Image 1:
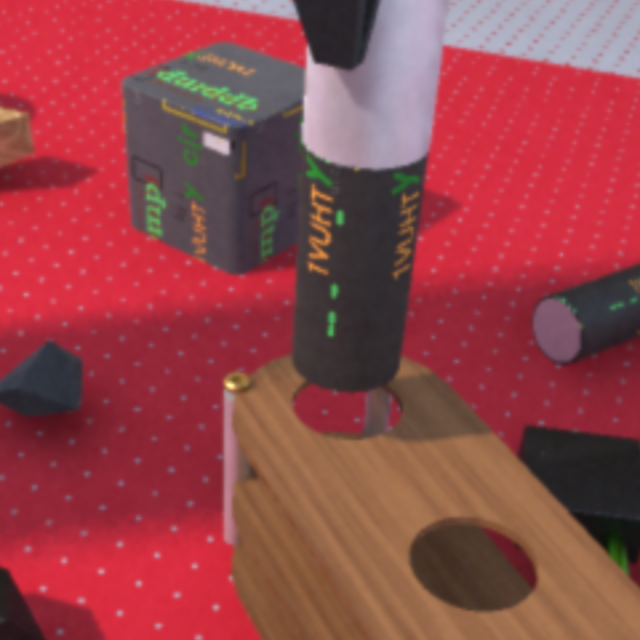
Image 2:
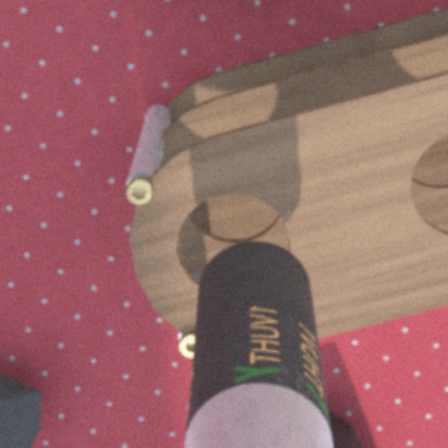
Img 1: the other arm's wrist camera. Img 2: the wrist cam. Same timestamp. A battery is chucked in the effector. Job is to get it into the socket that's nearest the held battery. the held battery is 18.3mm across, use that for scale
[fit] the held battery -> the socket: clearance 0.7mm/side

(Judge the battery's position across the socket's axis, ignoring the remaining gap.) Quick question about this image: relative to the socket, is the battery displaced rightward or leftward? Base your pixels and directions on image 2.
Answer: It's displaced rightward.
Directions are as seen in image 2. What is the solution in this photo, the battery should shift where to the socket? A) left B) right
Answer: A
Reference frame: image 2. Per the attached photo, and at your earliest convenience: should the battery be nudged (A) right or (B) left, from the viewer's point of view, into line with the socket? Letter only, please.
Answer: B
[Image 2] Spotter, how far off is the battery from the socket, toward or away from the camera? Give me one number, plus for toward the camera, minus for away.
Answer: -1.9 mm
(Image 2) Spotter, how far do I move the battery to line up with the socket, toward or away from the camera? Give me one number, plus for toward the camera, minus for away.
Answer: +1.9 mm
